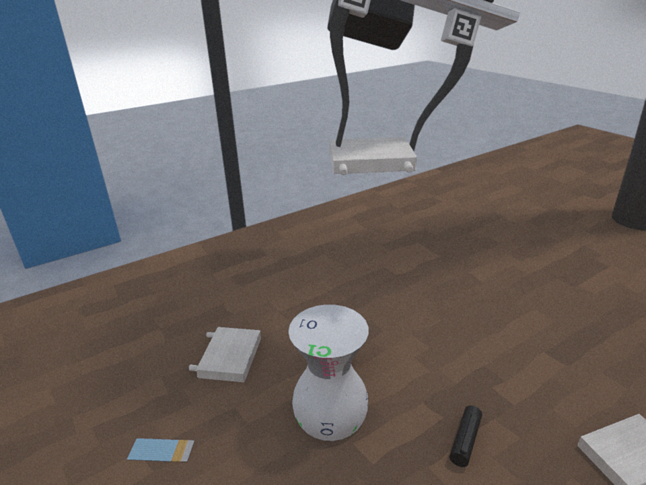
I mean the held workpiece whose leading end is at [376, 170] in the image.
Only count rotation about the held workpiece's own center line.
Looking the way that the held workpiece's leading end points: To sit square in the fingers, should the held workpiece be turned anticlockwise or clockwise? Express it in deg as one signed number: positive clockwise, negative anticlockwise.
-17

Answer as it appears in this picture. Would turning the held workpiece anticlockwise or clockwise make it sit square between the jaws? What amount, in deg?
clockwise, 17°

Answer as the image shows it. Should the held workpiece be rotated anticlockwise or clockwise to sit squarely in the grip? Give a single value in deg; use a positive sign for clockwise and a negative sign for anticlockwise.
17
